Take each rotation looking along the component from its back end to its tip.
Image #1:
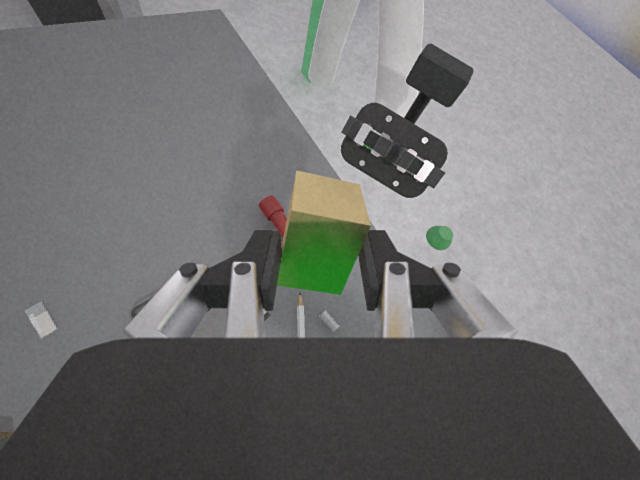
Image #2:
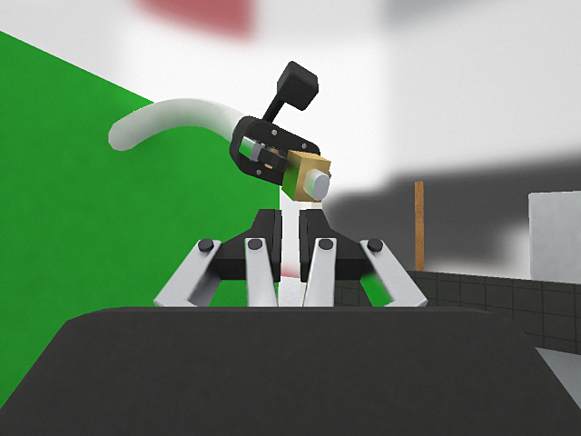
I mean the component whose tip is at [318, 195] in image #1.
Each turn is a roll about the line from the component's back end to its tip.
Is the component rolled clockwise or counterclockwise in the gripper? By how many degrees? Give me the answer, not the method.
Clockwise, 13°
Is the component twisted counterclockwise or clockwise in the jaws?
Clockwise
